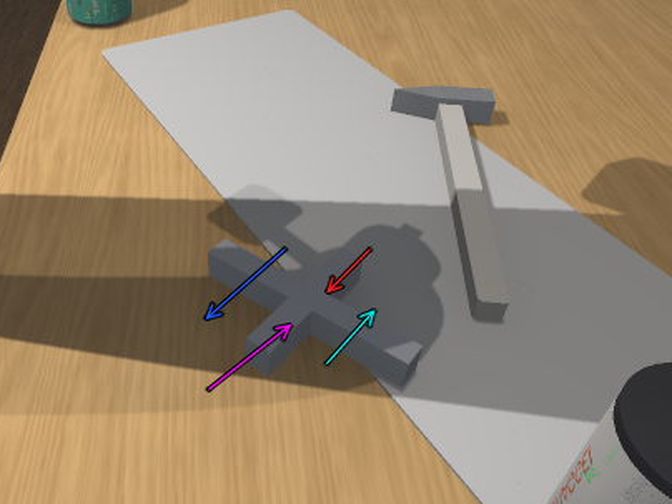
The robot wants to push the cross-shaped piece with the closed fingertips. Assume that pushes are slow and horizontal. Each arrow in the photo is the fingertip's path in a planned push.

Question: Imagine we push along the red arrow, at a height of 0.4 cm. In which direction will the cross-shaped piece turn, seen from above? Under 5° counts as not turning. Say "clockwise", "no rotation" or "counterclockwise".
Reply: no rotation
